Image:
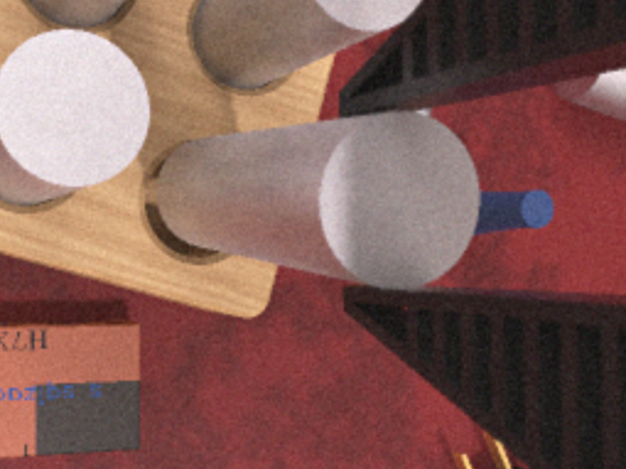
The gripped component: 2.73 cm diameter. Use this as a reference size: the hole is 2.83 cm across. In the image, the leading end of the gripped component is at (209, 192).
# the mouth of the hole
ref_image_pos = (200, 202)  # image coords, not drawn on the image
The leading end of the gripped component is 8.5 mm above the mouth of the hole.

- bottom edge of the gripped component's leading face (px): (218, 246)
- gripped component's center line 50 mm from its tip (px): (279, 195)
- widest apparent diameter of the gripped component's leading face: 110 px
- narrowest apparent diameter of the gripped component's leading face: 104 px
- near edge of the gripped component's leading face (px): (157, 201)
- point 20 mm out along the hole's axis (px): (223, 198)
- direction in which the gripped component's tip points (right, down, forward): [-0.34, -0.10, 0.94]
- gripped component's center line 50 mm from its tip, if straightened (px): (280, 179)
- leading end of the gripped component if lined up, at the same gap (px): (209, 200)
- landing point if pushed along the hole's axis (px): (200, 194)
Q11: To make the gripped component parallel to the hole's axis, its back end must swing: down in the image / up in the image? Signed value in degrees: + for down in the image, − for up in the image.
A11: -3.6
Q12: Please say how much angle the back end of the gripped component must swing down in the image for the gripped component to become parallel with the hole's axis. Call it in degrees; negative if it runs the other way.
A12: -3.6
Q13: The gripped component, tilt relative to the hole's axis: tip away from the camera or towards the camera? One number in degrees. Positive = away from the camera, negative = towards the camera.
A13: +0.9
